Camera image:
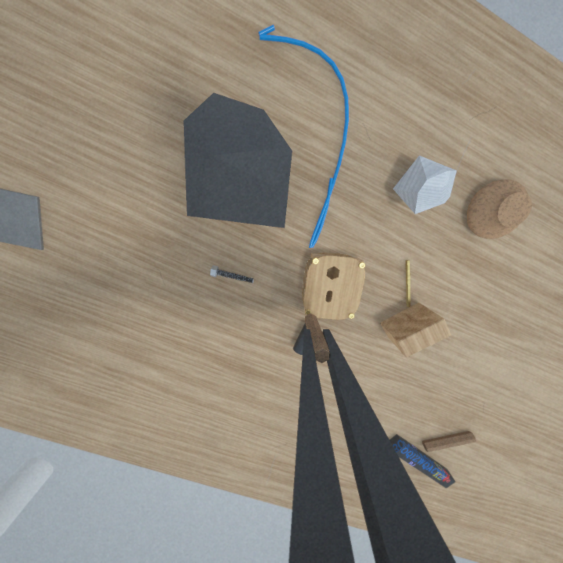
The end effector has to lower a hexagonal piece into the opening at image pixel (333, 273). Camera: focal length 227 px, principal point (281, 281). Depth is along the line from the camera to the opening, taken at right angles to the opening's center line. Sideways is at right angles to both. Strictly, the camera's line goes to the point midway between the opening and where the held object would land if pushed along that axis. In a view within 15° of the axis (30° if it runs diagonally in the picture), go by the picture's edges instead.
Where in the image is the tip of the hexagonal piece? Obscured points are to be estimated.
(310, 318)

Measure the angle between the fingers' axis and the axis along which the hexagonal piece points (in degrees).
9°

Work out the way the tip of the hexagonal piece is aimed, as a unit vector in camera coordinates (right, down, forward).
[-0.01, -0.27, 0.96]

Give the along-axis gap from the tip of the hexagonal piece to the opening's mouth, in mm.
2.6 mm

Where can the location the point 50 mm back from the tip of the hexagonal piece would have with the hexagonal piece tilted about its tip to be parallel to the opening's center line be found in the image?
(320, 351)

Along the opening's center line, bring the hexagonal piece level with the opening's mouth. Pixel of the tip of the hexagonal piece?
(310, 317)

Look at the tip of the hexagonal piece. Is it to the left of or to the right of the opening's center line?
Left

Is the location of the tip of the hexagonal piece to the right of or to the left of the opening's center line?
Left

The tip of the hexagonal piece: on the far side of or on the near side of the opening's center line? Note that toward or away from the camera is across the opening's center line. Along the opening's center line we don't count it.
Far side

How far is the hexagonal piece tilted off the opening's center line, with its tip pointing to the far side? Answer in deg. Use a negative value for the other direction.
1
